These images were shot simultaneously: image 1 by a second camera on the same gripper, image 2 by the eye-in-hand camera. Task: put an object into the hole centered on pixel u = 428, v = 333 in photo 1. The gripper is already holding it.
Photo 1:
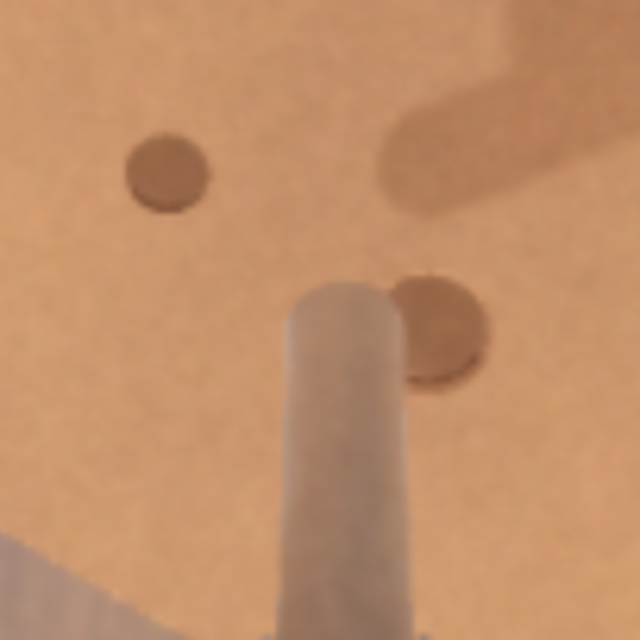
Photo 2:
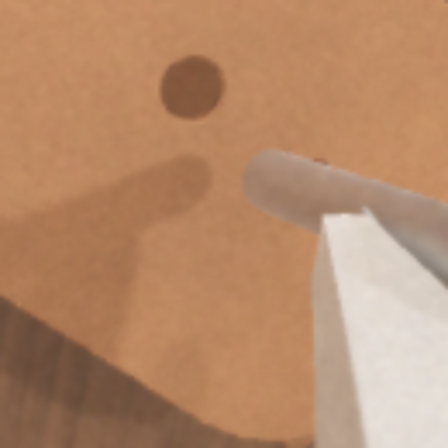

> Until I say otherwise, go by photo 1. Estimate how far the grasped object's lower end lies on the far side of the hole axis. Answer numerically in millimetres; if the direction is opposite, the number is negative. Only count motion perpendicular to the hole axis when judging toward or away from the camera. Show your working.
Photo 1: leading end at (345, 330), hole at (428, 333)
Photo 2: leading end at (271, 180), hole at (192, 91)
Let g be the gap along the axis, d the offset away from photo 1's camera, and s the offset to the right in photo 1
s ≈ -5.1 mm
In photo 1 it looks -0.5 mm out along the axis: 0.33 g + 0.94 d + 0.04 s = -0.5
In photo 2 it looks 13.0 mm out along the axis: 0.39 g - 0.64 d - 0.66 s = 13.0
Solving: g = 15.3 mm, d = -5.7 mm
Final answer: -5.7
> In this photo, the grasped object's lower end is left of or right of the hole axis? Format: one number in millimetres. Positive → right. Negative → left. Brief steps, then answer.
Leading end at (345, 330), hole at (428, 333)
Gap along the axis ≈ 15.4 mm
Pushed straight in, it lands at (346, 250)
Its miss has a component of 79.7 px left
Scale that way ≈ 15.69 px/mm
Offset = 79.7 / 15.69 = 5.1 mm
Final answer: -5.1
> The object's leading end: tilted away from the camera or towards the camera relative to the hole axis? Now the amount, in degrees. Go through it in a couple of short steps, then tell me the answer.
Leading end at (345, 330)
20 mm back along its center line: (345, 533)
If it were straight, that would be at (343, 459)
The difference has a component of 77.7 px away from the camera
At about 17.82 px/mm, that's 77.7 / 17.82 = 4.4 mm
Its rear end leans asin(4.4 / 20) = 13° that way, so its leading end points towards the camera
Final answer: 13° towards
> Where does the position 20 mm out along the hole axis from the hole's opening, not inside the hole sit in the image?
(436, 448)
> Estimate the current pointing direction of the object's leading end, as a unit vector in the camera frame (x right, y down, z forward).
[0.00, -0.61, 0.79]
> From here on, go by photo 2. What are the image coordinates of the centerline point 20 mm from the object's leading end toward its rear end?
(339, 205)
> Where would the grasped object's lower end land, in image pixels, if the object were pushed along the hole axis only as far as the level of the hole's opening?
(230, 137)
